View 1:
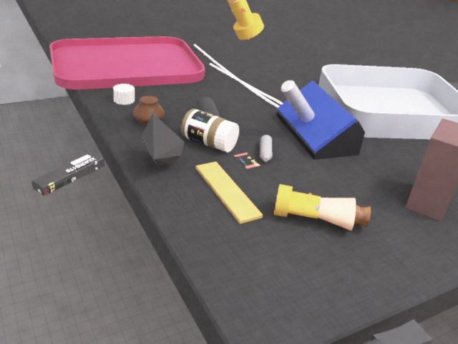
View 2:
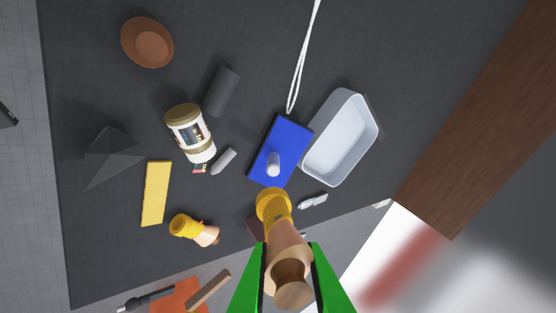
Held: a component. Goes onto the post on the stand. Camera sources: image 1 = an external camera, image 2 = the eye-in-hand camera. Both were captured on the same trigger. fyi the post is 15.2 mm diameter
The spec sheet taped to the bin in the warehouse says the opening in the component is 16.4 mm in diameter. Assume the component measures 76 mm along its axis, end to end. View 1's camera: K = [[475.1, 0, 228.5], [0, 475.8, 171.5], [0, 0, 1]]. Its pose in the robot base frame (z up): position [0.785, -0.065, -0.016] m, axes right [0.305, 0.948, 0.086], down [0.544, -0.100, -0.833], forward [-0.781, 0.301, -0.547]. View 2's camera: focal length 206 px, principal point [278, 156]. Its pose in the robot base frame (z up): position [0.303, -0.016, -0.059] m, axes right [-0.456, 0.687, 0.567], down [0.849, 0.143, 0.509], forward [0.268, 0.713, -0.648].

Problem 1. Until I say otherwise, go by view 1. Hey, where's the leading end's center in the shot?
[250, 31]
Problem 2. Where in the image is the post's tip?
[286, 84]
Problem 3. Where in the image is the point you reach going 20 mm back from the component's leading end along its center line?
[242, 12]
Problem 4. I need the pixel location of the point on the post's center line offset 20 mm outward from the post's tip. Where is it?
[277, 70]
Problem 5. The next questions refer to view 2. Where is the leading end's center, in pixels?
[272, 201]
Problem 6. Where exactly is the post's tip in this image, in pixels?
[272, 171]
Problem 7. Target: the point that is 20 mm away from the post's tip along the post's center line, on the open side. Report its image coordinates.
[272, 178]
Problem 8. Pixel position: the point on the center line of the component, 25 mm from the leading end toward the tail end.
[276, 221]
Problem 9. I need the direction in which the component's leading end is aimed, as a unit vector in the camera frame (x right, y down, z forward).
[-0.15, -0.34, 0.93]
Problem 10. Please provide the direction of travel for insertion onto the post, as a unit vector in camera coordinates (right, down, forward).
[0.00, -0.30, 0.95]
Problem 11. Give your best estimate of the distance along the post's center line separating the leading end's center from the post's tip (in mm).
69.4
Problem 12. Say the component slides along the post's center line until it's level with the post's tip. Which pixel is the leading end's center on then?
[273, 169]
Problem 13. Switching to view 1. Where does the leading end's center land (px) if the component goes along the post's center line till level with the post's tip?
[285, 83]
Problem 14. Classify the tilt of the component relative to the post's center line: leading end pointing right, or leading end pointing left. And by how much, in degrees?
8° left
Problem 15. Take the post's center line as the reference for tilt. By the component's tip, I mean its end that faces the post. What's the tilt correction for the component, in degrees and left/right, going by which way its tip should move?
8° right
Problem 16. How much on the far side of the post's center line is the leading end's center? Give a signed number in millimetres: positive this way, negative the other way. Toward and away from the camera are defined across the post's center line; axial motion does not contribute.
2.5
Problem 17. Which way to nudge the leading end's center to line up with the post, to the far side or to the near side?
Near side
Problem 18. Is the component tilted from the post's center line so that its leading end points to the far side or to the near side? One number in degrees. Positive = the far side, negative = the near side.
-2
